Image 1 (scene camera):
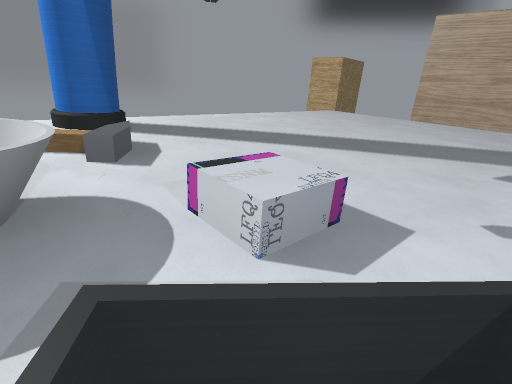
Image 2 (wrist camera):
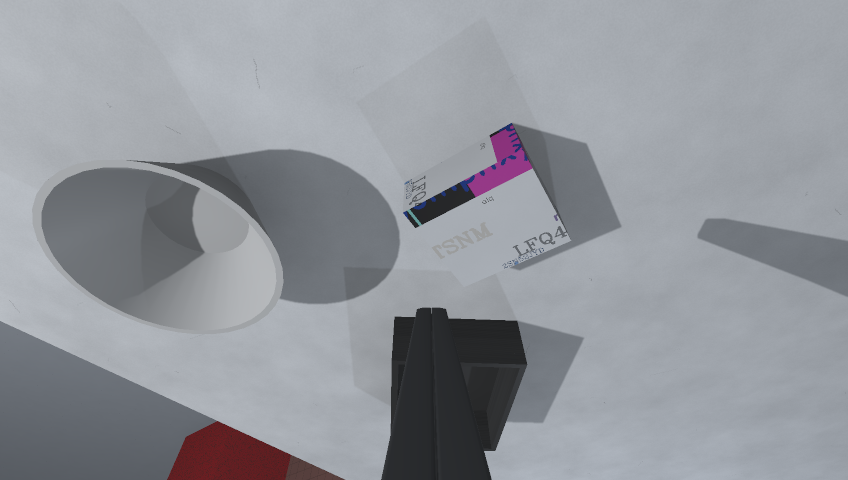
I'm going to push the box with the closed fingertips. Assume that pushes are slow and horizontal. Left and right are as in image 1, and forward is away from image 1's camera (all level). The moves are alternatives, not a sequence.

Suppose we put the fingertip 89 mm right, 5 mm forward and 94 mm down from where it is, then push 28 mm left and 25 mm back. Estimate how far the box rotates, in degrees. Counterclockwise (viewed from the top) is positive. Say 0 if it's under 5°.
-15

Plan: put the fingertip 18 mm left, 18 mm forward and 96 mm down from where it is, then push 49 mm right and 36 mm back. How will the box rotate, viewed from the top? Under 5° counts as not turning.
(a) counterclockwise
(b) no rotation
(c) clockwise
b

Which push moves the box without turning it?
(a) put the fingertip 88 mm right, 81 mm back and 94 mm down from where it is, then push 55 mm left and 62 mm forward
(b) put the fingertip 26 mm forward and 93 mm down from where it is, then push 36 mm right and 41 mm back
(a)

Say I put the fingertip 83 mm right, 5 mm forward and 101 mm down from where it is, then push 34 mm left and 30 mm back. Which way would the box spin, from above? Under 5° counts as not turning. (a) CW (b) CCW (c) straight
a

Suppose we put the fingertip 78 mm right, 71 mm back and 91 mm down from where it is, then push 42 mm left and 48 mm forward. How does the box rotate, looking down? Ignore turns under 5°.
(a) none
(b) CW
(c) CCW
a

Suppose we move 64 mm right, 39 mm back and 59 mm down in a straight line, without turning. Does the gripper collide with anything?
No

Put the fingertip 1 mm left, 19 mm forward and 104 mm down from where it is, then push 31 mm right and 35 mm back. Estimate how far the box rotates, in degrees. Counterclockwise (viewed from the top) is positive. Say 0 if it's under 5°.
0

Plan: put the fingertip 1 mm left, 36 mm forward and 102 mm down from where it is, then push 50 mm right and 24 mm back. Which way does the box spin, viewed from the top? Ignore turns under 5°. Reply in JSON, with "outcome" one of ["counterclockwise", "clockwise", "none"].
{"outcome": "clockwise"}

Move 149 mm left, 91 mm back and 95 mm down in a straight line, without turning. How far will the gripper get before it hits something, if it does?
About 182 mm

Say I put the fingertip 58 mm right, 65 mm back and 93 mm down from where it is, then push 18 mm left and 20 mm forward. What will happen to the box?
It slides, and turns clockwise by about 10° (seen from above).

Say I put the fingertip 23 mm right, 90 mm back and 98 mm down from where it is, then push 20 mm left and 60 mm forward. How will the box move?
It slides, and turns clockwise by about 15° (seen from above).

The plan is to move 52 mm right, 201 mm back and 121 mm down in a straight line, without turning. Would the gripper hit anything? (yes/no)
yes
